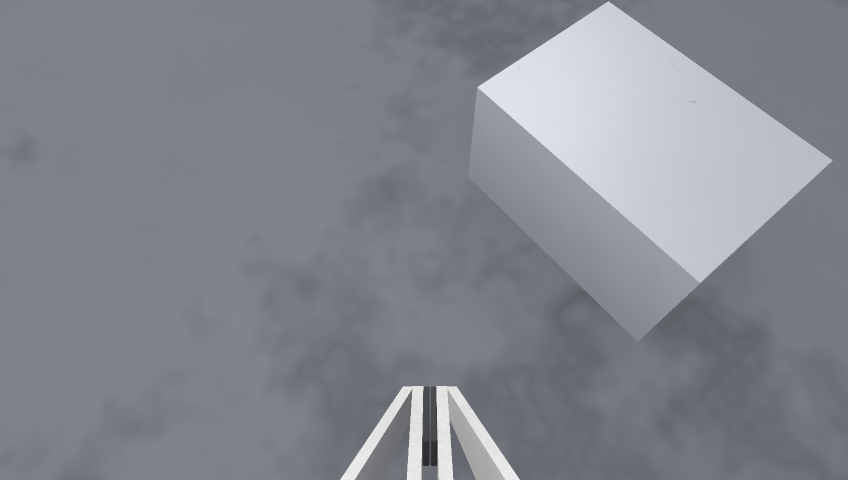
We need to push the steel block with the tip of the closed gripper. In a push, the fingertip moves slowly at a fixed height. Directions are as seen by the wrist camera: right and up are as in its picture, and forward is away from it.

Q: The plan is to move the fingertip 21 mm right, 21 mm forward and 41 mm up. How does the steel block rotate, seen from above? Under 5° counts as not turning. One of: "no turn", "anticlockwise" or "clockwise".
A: clockwise

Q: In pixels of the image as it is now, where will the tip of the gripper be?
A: (530, 173)

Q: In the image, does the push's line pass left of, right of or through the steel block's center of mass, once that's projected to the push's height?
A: Left of it

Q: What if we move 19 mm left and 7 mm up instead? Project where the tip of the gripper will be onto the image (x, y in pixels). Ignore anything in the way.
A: (321, 356)

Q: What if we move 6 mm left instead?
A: (395, 398)

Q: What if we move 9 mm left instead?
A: (377, 398)
